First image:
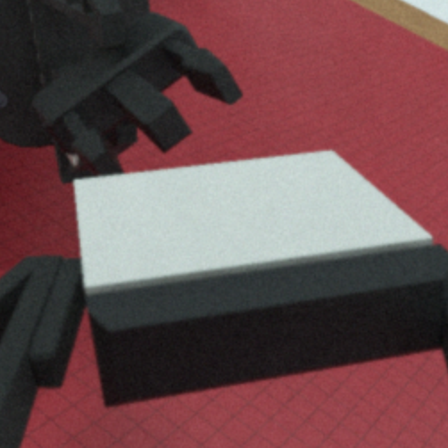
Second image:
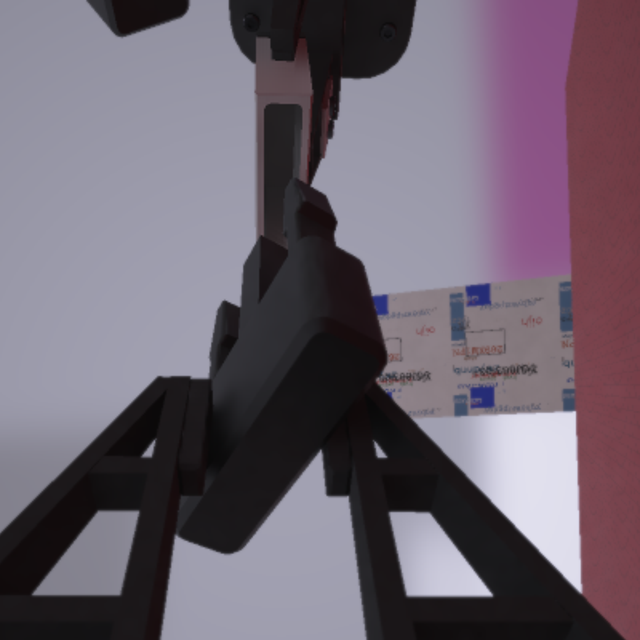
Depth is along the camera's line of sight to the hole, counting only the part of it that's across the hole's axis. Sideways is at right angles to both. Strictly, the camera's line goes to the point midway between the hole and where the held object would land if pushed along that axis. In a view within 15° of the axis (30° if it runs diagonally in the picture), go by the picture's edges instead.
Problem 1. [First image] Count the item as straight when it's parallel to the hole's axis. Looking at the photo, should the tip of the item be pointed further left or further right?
It should be pointed further left.

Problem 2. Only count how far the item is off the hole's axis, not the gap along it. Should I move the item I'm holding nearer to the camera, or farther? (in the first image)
I should move it farther.

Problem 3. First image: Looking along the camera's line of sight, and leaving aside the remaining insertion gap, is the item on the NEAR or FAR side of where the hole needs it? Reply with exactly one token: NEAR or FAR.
NEAR

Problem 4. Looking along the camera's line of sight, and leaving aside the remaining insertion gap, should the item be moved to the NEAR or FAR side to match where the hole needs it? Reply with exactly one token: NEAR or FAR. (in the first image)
FAR
